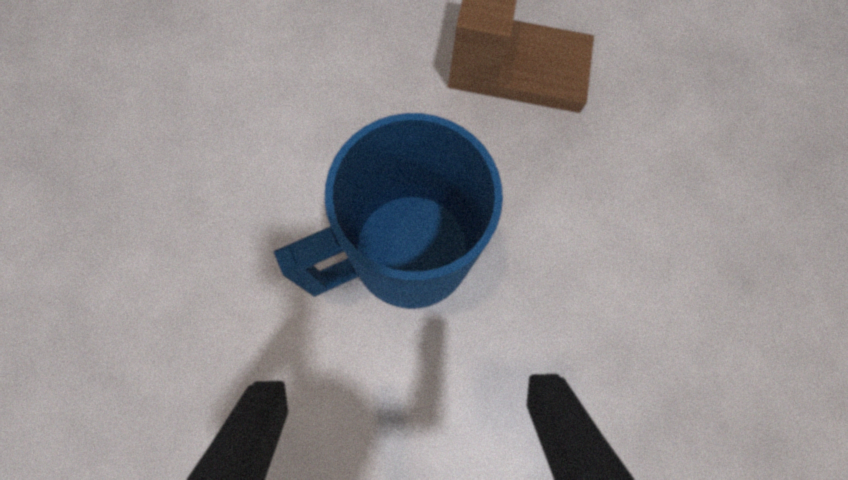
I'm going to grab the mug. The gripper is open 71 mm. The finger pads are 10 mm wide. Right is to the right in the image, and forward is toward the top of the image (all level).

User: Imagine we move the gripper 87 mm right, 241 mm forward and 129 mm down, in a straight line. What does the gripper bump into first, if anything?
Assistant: The mug

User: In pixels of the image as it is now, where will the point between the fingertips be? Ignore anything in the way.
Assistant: (531, 29)

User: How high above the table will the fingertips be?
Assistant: 11 mm

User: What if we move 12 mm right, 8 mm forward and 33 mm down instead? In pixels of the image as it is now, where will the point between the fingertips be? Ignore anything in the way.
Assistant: (441, 363)

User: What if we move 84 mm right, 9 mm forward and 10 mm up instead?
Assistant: (702, 361)
